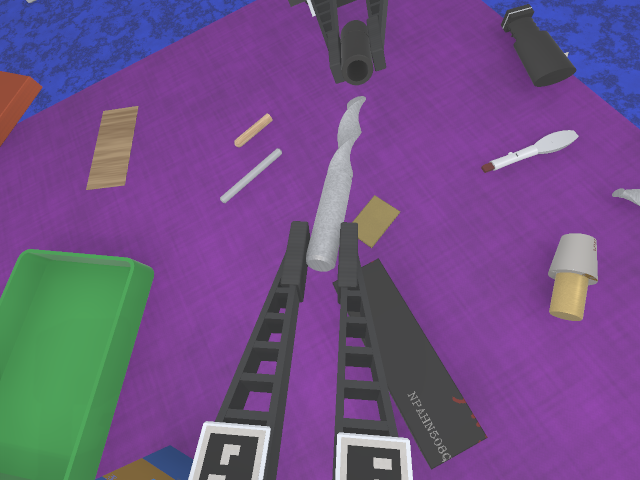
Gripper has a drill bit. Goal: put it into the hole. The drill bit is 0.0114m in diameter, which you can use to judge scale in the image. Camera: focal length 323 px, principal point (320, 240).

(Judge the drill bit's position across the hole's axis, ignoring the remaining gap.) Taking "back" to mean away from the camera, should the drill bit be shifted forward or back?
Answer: forward
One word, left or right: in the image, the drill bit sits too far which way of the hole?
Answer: left
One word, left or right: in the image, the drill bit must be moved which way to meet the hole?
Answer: right
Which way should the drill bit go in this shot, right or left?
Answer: It should go right.
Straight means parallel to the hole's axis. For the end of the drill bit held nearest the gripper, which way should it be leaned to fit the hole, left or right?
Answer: right
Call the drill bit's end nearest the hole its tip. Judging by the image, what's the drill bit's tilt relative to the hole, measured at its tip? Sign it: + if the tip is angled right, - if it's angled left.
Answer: 10°
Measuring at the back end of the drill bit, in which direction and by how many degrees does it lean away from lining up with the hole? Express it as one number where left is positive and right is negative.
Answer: +10°
